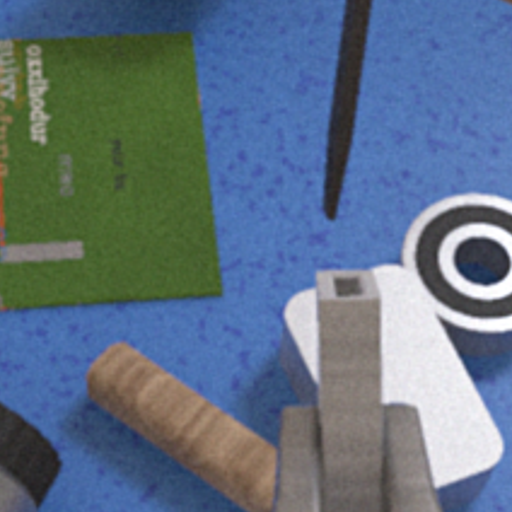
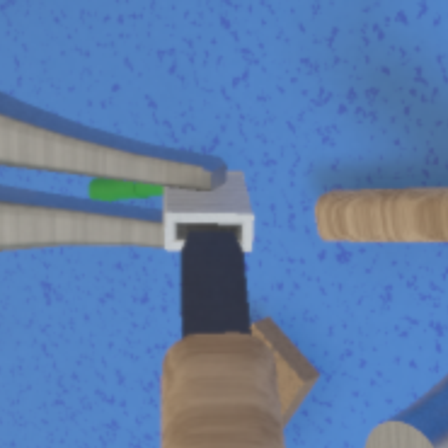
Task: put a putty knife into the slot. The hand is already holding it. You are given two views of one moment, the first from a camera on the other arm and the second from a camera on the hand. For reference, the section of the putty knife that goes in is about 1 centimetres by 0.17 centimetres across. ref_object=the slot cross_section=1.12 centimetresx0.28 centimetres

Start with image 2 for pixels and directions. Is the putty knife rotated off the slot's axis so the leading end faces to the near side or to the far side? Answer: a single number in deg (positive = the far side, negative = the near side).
-9

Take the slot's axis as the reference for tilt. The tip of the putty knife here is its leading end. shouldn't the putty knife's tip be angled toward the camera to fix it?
no

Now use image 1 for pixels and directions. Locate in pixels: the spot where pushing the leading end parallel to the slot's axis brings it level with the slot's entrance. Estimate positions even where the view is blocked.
(329, 284)

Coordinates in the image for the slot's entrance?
(347, 284)

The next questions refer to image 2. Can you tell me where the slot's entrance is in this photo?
(209, 232)

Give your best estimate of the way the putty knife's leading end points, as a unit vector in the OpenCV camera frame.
[0.02, -0.63, 0.78]

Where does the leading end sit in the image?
(210, 233)

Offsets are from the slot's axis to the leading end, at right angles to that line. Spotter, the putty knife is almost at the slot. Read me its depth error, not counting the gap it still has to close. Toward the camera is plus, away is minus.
+1.9 mm

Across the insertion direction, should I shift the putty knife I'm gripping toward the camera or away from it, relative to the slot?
I should shift it away from the camera.

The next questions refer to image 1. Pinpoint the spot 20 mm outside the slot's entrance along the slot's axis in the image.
(345, 91)

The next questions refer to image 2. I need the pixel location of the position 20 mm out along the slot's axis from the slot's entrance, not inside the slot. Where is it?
(214, 268)

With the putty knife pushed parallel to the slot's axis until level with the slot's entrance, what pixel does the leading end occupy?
(208, 220)

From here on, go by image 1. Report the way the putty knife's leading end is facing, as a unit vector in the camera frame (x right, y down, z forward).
[-0.13, 0.94, 0.31]

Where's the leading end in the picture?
(328, 214)

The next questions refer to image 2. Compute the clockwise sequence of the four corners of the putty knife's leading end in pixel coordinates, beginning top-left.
(188, 231), (232, 230), (232, 235), (188, 236)

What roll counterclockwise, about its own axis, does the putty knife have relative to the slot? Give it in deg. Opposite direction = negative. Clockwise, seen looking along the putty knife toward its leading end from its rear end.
3

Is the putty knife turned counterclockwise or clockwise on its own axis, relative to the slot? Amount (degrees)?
3° counterclockwise

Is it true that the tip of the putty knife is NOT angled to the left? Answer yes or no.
yes

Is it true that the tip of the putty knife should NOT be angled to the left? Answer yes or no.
no

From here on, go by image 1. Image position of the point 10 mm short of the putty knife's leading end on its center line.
(342, 118)

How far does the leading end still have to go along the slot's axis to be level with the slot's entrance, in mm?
7.5 mm

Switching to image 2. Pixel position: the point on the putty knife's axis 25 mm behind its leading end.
(214, 306)
